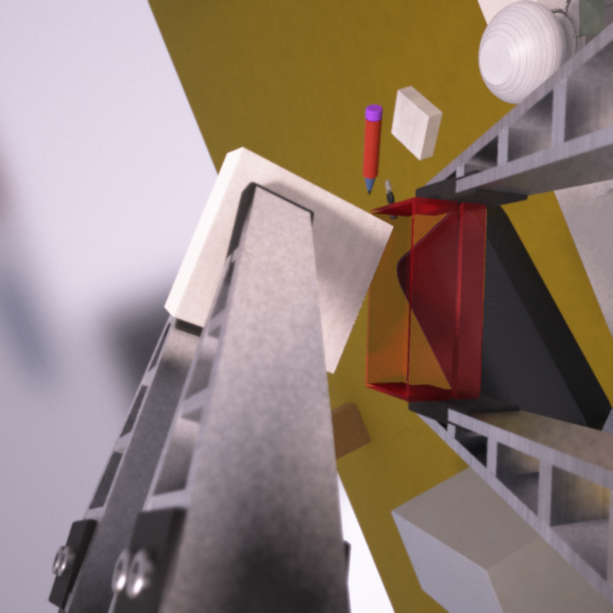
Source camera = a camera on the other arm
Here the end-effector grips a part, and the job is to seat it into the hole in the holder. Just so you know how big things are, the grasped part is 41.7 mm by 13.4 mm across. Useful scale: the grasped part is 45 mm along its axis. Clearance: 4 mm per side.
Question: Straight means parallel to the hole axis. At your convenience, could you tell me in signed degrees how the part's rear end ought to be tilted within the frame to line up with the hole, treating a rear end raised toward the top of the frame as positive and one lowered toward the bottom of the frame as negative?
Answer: -19°
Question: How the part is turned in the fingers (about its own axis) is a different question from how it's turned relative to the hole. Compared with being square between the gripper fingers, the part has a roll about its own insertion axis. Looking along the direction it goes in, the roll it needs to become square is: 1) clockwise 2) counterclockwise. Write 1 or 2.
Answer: 2
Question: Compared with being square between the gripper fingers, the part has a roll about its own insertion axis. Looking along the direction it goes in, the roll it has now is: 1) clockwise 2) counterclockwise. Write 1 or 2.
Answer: 1
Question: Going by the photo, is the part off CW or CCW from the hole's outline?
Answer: It's off 7° CW.
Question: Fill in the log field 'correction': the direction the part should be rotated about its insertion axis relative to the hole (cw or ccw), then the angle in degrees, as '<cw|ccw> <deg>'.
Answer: ccw 7
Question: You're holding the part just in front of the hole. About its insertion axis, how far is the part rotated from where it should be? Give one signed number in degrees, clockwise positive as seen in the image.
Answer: +7°
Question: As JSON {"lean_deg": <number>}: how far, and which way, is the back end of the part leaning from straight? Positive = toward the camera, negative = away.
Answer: {"lean_deg": 4}
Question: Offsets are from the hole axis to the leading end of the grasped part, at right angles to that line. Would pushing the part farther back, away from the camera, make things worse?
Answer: Yes
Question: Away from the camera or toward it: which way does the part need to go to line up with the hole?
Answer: toward
